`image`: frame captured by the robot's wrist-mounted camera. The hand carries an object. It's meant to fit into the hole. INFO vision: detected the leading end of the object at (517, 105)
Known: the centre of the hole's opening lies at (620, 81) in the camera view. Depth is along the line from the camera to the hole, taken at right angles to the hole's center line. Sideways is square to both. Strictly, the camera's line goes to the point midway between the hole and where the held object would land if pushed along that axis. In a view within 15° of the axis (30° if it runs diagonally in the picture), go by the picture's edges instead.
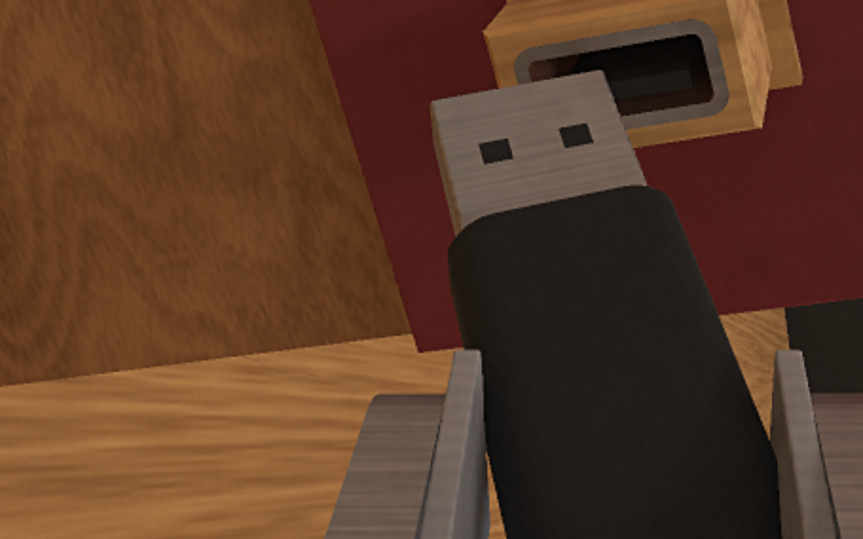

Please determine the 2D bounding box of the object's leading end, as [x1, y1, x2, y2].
[428, 66, 602, 144]
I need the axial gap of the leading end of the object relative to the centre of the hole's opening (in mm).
3.3
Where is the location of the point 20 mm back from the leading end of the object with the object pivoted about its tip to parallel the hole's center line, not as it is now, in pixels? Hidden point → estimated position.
(426, 245)
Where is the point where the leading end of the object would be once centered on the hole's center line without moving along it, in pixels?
(612, 99)
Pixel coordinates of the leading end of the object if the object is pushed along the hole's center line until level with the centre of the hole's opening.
(529, 88)
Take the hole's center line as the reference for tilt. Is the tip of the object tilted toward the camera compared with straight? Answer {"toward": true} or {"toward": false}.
{"toward": true}
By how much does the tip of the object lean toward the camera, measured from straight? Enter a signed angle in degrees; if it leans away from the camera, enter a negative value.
10°
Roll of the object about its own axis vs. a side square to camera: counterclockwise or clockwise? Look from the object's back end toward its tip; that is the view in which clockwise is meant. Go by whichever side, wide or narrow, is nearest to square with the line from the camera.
Clockwise
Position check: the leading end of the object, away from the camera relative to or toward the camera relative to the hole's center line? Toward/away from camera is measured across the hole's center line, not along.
Away
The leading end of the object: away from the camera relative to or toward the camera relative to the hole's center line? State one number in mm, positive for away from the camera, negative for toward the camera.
3.9
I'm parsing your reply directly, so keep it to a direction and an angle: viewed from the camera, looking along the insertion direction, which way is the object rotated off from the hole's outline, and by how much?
clockwise 14°
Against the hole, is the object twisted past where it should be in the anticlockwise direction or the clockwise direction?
clockwise
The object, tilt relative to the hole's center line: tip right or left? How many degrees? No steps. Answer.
34° left
